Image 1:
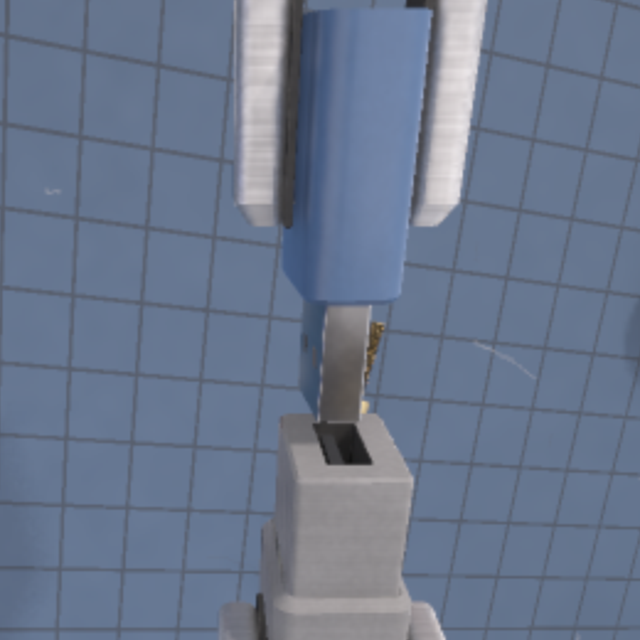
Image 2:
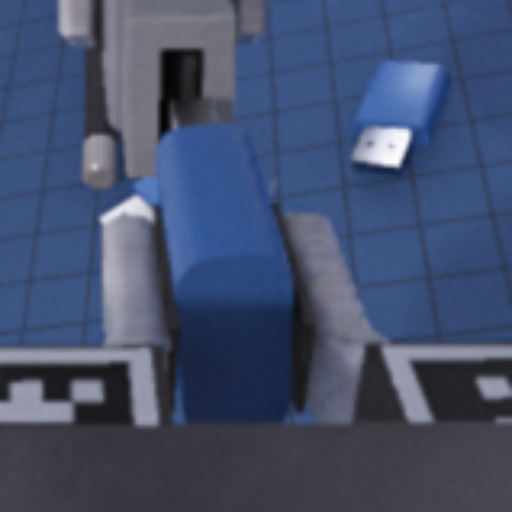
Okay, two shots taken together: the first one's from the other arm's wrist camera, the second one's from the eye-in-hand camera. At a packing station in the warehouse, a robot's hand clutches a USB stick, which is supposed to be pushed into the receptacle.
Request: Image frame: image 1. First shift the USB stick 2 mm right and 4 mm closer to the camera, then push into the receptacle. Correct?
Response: No. Twist the USB stick 3.4 degrees clockwise, as seen from its rear end. Then make that move, and guide it straight in.
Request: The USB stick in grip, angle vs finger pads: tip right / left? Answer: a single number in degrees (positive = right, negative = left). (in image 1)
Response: 0.0
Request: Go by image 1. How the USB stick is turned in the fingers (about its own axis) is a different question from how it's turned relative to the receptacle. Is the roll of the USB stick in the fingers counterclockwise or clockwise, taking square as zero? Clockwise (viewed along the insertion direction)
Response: Counterclockwise
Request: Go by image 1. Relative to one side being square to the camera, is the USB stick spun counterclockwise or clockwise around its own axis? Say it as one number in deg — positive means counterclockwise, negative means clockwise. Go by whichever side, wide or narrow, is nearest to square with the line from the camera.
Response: +12.4
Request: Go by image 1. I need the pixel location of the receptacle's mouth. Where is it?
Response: [341, 443]
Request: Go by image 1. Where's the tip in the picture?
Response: [327, 404]
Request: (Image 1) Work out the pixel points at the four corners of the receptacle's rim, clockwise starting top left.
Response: [312, 423], [354, 422], [374, 465], [326, 465]
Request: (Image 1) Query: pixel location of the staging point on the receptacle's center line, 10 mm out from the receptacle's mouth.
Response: [349, 345]
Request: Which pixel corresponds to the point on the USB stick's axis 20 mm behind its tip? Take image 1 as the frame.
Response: [343, 196]
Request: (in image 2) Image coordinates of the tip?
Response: [192, 148]
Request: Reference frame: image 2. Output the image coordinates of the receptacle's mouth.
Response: [180, 101]
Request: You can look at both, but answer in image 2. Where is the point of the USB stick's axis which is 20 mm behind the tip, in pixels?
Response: [215, 253]
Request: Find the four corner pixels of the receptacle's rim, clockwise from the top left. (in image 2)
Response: [159, 49], [204, 47], [201, 150], [157, 152]
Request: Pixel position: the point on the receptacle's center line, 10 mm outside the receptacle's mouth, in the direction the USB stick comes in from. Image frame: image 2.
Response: [190, 146]
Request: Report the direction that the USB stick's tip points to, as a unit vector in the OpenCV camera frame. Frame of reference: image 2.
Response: [-0.01, -0.53, 0.85]
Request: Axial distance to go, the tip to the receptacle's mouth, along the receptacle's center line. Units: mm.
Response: 3 mm
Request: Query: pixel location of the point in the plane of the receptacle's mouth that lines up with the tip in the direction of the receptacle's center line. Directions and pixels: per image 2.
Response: [190, 135]
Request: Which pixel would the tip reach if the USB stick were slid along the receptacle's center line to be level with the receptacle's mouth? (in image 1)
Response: [325, 429]
